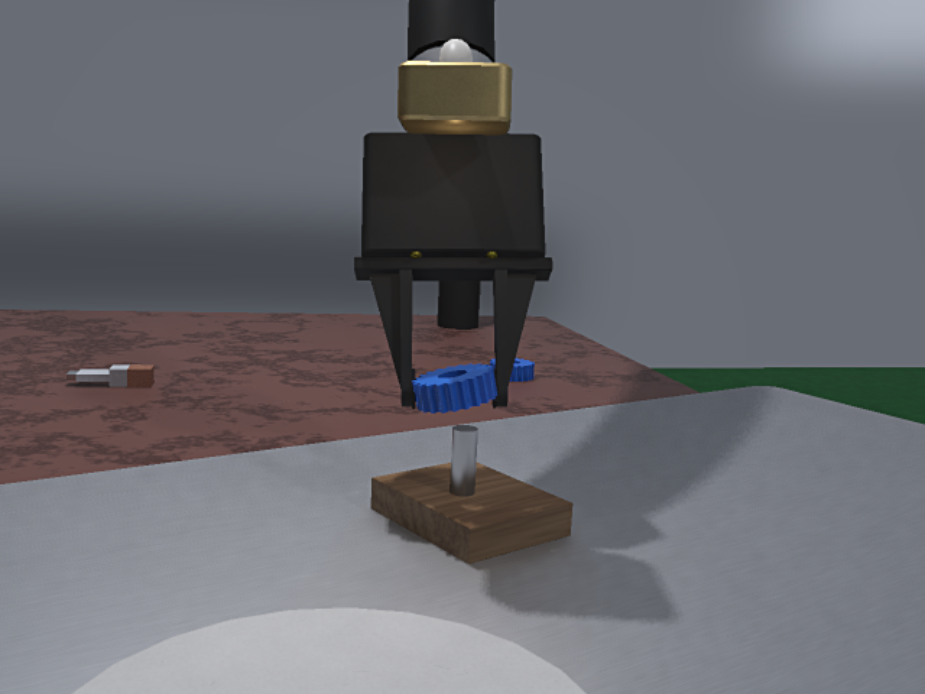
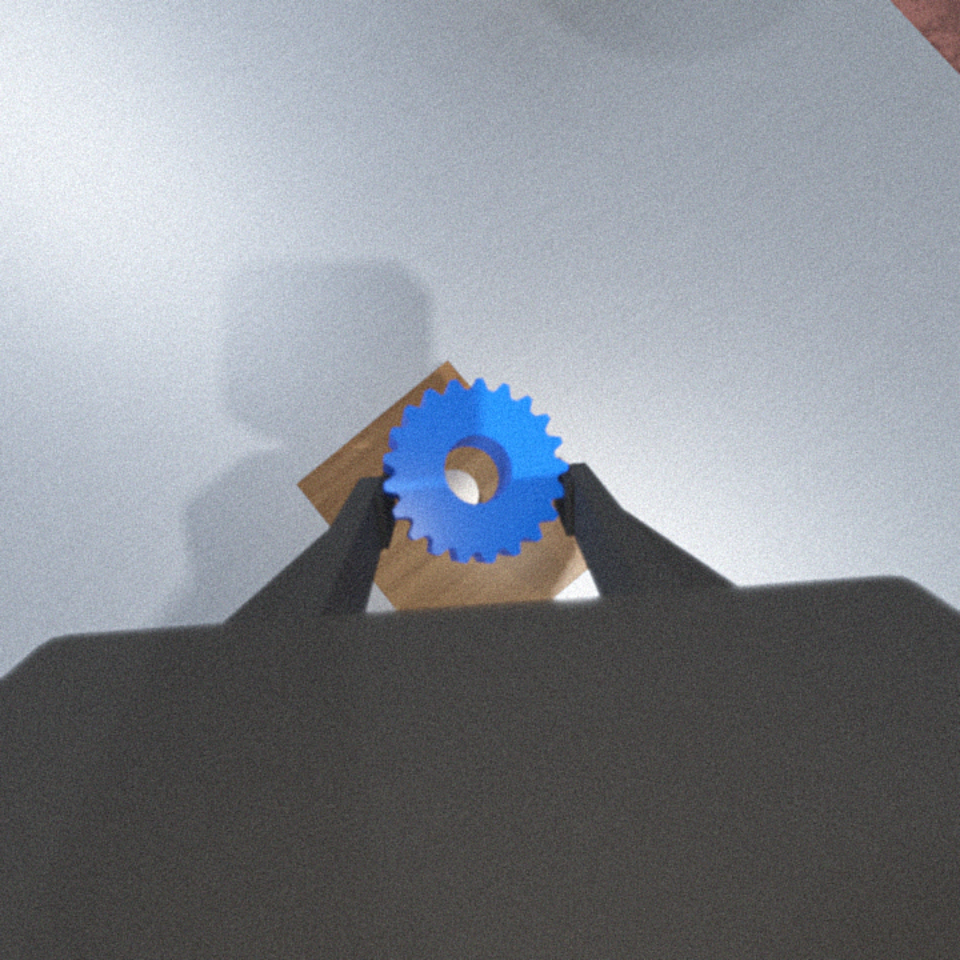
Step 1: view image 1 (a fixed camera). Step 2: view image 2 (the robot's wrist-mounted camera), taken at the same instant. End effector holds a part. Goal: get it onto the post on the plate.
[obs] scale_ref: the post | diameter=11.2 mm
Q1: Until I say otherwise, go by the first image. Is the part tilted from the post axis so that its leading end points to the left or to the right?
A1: right
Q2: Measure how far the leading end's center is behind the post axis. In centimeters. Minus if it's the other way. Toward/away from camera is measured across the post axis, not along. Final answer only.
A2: -0.2
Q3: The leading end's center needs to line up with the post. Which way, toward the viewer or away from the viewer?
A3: away
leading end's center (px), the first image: [457, 401]
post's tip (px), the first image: [465, 428]
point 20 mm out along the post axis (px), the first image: [467, 383]
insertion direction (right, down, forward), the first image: [-0.05, 0.98, 0.18]
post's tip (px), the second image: [453, 493]
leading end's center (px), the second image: [468, 477]
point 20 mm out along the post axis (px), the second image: [445, 484]
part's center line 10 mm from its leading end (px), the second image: [476, 470]
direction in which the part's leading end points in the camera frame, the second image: [-0.19, 0.12, 0.97]
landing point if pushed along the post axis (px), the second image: [471, 483]
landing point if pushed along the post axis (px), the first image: [455, 429]
